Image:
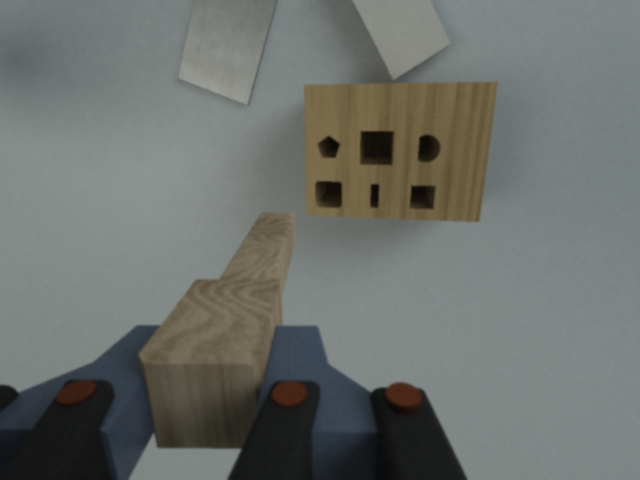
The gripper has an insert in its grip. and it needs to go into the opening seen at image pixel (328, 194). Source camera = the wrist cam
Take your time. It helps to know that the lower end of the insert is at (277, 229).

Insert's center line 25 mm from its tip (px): (268, 252)
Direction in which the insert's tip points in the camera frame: [0.02, -0.33, 0.94]
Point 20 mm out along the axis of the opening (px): (323, 202)

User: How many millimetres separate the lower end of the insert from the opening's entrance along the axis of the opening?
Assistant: Can't tell exactly from nearly end-on: about 59 to 81 mm. A side view would help.
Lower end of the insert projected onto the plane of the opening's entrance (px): (310, 195)
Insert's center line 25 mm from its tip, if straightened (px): (257, 250)

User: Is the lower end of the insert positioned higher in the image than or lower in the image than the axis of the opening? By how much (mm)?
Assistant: 1 mm lower

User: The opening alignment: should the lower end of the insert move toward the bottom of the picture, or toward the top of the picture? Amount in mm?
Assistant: 1 mm up

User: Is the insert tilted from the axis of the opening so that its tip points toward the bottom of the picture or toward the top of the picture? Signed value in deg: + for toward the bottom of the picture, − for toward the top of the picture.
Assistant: -1.4

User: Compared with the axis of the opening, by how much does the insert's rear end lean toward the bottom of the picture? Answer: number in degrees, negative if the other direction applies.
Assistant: 1.4

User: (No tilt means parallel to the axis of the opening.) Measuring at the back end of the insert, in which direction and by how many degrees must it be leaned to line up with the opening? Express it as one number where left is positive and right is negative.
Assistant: +8.1°

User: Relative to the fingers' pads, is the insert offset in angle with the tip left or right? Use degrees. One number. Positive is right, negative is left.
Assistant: 0.0

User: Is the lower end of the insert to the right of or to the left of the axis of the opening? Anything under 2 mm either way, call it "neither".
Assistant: Left

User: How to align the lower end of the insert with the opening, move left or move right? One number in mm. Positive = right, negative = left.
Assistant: 10
